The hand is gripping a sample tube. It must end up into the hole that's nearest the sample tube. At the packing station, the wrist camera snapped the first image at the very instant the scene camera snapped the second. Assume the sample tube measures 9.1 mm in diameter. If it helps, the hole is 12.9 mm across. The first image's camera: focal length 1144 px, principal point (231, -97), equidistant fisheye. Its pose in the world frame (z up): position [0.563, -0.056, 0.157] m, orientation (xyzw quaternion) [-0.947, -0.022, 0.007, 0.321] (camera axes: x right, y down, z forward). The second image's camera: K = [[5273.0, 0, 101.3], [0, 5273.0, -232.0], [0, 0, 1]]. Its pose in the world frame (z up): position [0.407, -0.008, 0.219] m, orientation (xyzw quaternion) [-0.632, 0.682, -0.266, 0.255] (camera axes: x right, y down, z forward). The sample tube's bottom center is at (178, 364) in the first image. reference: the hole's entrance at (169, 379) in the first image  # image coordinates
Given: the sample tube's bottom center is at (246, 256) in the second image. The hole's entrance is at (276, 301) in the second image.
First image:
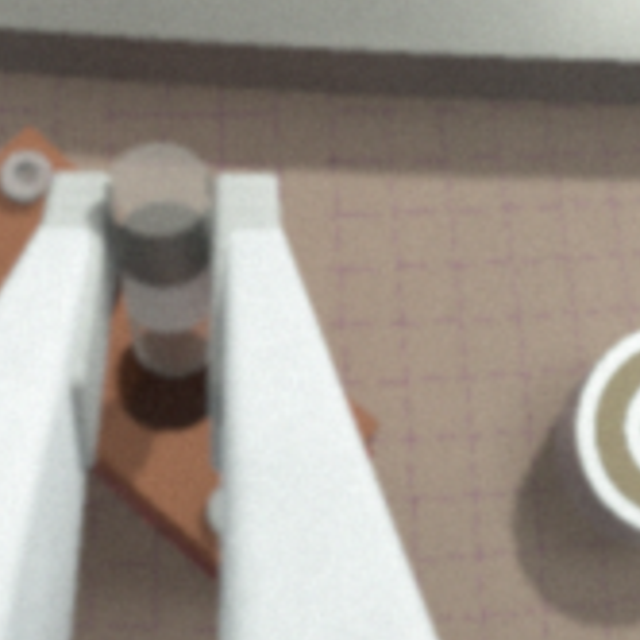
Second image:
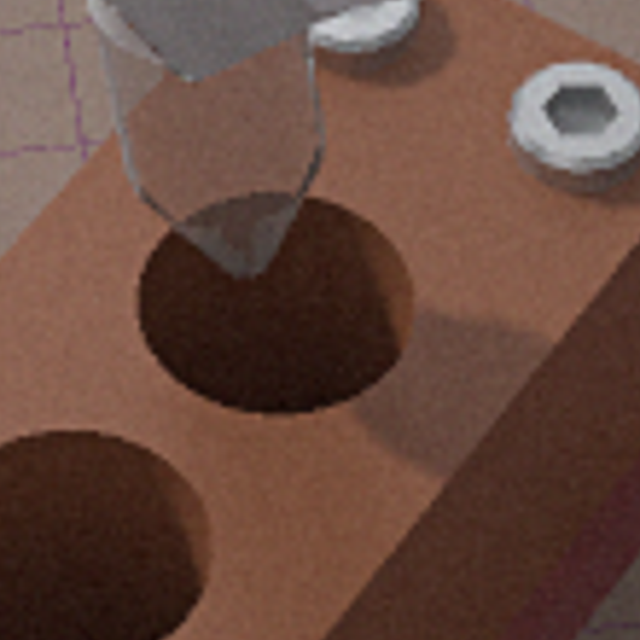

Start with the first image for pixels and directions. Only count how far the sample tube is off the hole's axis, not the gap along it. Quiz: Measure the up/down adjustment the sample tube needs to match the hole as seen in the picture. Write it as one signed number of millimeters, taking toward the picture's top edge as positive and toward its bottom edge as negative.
-1.2 mm
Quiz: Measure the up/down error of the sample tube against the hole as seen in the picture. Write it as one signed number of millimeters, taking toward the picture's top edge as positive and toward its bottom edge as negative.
+1.2 mm
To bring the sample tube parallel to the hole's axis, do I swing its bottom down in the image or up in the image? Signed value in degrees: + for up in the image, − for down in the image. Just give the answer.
7
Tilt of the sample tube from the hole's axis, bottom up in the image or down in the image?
Down
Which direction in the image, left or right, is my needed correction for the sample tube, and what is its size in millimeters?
Left, 1.1 mm
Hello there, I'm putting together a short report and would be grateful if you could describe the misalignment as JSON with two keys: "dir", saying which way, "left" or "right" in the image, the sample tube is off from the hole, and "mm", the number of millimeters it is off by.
{"dir": "right", "mm": 1.1}
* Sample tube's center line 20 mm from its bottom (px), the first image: (169, 290)
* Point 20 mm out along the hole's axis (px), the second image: (281, 18)
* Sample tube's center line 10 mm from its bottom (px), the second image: (219, 122)
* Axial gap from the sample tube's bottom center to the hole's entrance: 2.1 mm
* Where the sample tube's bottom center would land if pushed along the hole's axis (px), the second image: (245, 285)
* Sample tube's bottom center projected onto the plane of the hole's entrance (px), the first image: (179, 369)
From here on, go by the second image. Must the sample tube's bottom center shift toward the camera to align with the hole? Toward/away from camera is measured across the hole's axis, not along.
Yes
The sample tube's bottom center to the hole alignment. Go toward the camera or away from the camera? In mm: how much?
0.9 mm toward
